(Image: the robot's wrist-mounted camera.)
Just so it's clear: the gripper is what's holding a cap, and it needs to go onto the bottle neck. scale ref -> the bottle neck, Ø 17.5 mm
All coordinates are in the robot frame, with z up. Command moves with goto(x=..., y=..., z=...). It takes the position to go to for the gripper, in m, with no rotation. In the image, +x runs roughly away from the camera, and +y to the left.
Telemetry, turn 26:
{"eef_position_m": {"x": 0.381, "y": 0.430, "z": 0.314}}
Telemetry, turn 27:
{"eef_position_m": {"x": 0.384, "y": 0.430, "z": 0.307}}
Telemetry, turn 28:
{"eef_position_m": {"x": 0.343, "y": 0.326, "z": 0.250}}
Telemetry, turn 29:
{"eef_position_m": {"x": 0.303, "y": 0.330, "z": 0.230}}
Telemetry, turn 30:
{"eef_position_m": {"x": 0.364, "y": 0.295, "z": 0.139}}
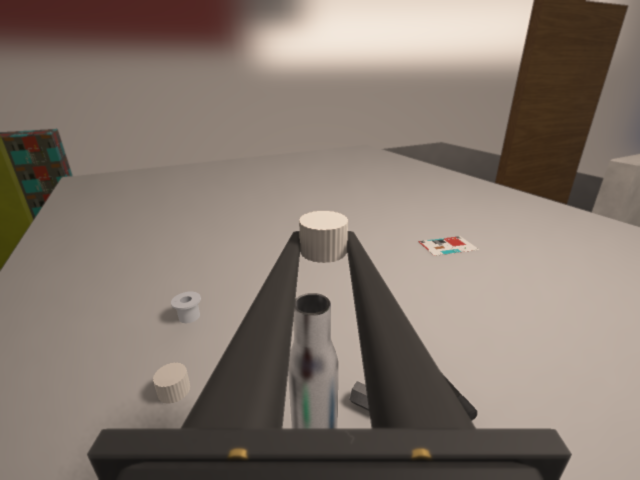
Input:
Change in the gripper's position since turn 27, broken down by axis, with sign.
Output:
{"x": -0.020, "y": -0.135, "z": -0.168}
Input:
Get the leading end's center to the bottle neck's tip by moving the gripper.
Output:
goto(x=0.343, y=0.300, z=0.123)
